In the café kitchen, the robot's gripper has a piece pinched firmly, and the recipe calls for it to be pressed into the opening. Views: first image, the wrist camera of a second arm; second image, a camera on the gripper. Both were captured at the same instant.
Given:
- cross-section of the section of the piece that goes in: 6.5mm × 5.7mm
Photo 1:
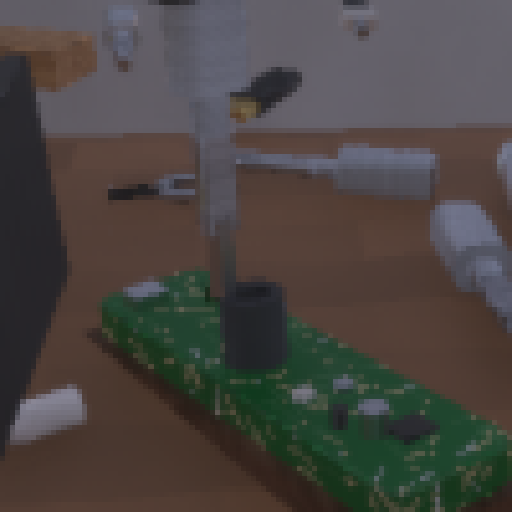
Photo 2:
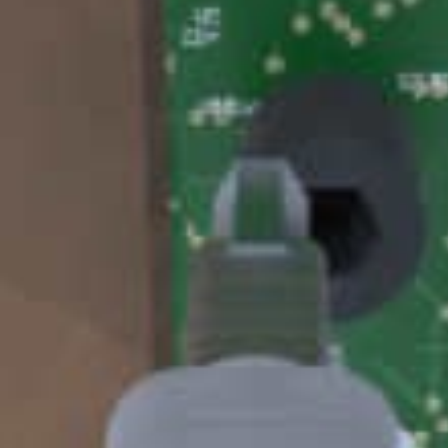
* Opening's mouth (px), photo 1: (251,292)
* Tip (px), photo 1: (224,292)
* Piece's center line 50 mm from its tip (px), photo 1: (206,62)
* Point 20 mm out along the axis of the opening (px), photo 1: (245,204)
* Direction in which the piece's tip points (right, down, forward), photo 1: [0.03, 0.95, 0.30]
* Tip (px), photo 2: (260,195)
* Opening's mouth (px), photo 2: (329,232)
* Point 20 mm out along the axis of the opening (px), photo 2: (333,342)
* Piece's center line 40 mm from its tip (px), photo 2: (254,444)
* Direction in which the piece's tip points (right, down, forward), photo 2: [0.03, -0.54, 0.84]
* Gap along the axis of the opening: 1 mm
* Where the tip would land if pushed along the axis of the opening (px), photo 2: (261,192)
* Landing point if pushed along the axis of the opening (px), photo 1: (224,295)
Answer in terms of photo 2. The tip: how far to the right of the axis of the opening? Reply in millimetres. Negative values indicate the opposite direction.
-5
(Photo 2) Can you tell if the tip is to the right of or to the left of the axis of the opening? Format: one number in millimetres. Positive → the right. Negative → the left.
-5
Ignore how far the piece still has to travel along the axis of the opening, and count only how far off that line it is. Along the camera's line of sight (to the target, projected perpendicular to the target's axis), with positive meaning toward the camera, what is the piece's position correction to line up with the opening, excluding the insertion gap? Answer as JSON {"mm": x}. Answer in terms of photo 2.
{"mm": -3}
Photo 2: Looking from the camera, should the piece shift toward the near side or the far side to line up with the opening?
Far side
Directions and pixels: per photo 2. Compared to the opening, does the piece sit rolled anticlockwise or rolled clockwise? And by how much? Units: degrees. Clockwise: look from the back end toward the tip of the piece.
0°
